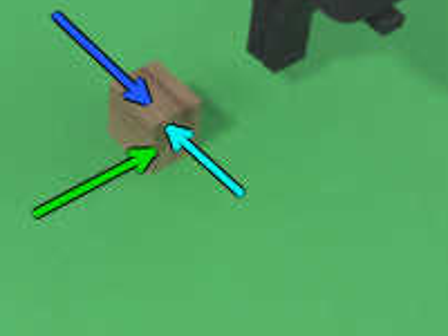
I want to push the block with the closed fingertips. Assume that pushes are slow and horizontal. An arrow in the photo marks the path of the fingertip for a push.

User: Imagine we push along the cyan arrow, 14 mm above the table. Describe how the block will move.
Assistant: It slides along with almost no turn.
